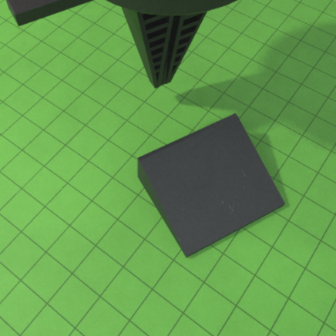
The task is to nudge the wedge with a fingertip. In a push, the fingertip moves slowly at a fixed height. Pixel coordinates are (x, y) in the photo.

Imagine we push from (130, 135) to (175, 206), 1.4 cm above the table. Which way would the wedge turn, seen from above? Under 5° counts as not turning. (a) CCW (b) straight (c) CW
a

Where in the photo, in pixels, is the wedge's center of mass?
(204, 175)

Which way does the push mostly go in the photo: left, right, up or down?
down
